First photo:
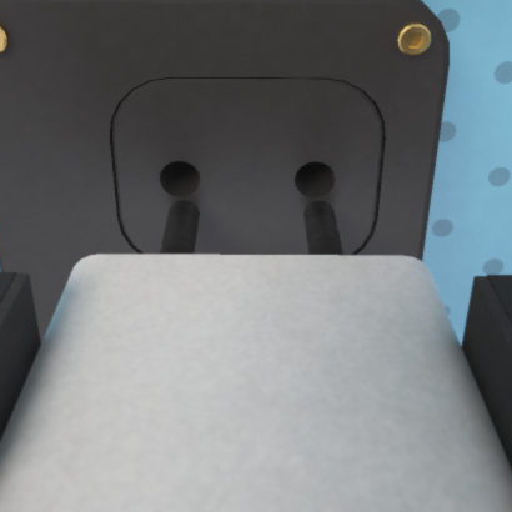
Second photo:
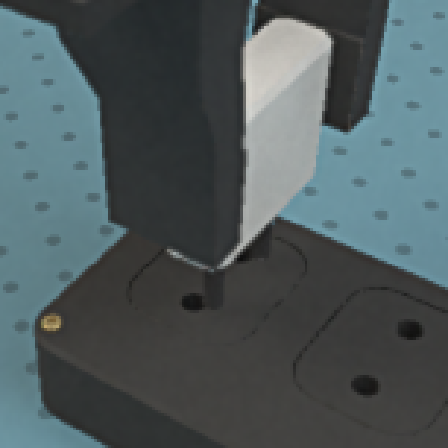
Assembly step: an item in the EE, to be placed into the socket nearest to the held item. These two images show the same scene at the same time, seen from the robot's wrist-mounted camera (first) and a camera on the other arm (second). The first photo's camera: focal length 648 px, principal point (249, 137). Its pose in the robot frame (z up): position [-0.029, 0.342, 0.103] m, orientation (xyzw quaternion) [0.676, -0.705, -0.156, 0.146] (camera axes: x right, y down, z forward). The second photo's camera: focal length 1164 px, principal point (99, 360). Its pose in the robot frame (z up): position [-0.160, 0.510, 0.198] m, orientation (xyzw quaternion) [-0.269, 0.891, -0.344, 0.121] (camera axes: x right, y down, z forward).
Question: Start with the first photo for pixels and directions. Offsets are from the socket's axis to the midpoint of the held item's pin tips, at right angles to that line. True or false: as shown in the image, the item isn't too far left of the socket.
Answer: True
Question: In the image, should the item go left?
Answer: Yes
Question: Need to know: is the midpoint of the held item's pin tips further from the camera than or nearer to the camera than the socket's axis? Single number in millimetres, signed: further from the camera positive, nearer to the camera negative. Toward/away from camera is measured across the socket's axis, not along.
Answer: 4.4
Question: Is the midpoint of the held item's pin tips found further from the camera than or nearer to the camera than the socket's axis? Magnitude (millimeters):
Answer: 4.4 mm further
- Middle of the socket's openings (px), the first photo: (247, 179)
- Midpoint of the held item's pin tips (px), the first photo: (251, 212)
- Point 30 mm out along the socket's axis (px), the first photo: (244, 324)
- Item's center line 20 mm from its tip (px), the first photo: (251, 304)
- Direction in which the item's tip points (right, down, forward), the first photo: [0.01, -0.42, 0.91]
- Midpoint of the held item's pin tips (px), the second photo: (236, 279)
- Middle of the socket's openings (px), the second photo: (217, 277)
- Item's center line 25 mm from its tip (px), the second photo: (243, 188)
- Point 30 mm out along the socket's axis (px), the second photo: (224, 167)
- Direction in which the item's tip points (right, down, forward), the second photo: [0.03, 0.68, 0.73]
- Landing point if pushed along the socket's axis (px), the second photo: (236, 284)
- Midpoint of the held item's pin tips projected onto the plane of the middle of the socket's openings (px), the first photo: (251, 206)
